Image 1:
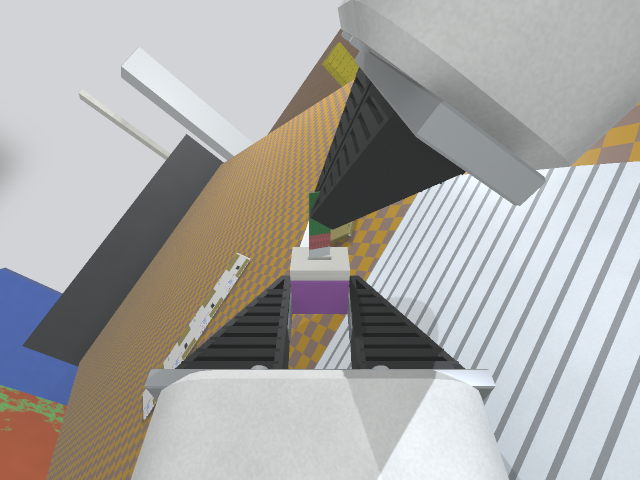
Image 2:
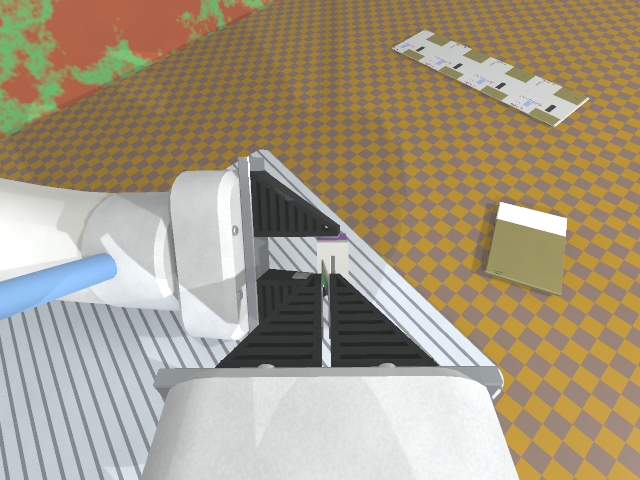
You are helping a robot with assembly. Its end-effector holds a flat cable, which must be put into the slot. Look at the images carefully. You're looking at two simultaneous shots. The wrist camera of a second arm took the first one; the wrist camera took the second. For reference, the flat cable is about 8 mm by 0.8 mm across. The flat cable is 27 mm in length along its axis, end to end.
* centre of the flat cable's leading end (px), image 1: (319, 256)
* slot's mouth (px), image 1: (320, 258)
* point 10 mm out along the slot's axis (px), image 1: (320, 236)
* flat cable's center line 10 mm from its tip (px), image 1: (319, 233)
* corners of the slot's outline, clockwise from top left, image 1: (308, 256), (331, 256), (331, 259), (308, 259)
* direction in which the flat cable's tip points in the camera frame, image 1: [-0.01, 0.83, 0.56]
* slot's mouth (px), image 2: (332, 264)
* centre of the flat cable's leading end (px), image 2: (324, 267)
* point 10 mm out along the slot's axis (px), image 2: (333, 271)
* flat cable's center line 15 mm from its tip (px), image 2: (324, 277)
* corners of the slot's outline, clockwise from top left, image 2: (330, 256), (334, 255), (334, 273), (330, 273)
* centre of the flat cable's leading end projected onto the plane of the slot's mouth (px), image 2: (324, 264)
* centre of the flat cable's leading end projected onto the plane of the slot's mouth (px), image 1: (319, 264)

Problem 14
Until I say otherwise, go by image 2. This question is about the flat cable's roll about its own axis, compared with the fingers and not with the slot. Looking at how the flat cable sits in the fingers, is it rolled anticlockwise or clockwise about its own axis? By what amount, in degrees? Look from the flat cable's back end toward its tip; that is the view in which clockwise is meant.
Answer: anticlockwise, 18°

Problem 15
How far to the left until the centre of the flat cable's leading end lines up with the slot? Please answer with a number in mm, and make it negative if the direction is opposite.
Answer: -3.8

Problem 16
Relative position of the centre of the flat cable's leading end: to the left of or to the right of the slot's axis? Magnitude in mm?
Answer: left, 3.8 mm

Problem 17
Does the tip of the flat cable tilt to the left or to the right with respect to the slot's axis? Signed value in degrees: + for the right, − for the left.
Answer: 0

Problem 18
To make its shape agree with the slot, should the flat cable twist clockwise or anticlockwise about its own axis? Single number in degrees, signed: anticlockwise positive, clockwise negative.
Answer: -18

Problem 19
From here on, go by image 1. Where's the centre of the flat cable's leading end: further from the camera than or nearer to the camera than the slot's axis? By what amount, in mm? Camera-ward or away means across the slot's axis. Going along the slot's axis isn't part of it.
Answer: nearer, 3.8 mm

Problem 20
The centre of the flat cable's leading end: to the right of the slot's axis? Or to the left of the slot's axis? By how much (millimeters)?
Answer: left, 0.1 mm
